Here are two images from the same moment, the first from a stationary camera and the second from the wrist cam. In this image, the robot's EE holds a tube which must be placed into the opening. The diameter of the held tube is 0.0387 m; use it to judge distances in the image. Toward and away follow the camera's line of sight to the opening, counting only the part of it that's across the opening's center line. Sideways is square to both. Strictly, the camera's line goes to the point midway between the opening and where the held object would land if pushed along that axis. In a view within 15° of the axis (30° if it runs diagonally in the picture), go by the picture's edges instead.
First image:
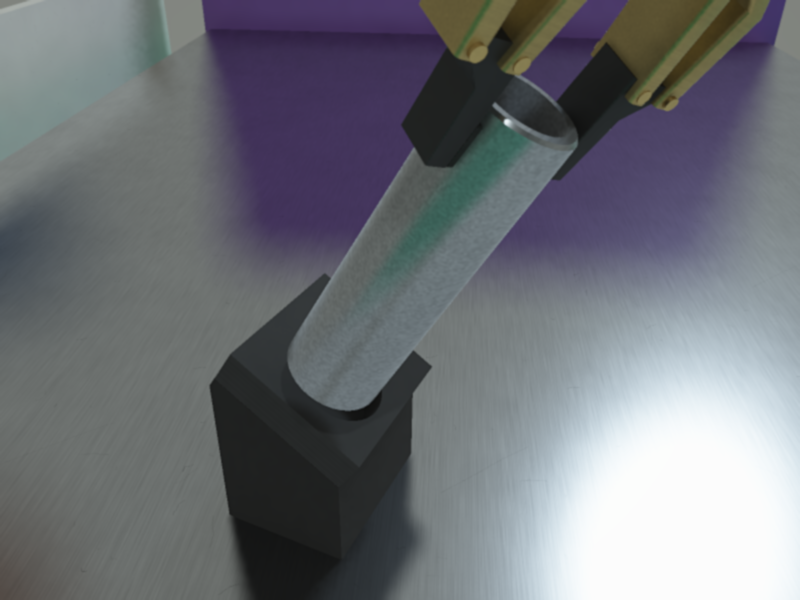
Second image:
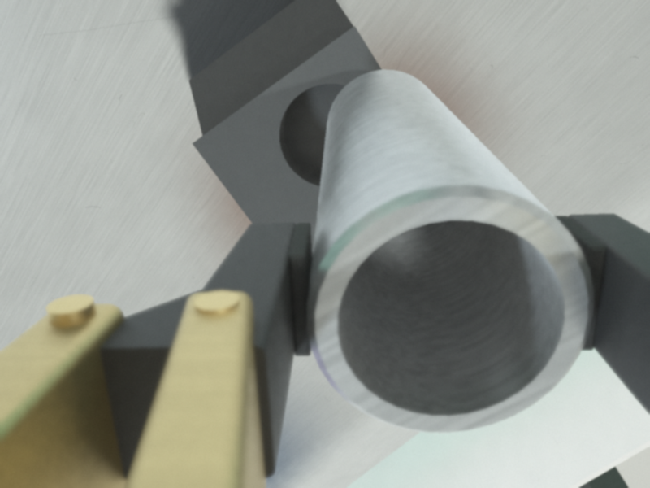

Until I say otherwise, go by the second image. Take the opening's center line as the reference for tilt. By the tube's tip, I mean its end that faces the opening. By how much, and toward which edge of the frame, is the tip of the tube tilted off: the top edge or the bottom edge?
3° toward the top edge

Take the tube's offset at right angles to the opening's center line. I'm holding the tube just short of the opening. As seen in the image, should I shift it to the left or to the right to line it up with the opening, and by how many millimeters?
To the left, 18.4 mm

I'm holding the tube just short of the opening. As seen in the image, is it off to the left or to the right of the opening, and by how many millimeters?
To the right, 18.4 mm

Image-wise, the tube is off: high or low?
High

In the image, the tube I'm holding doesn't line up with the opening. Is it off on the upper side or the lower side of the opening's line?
upper
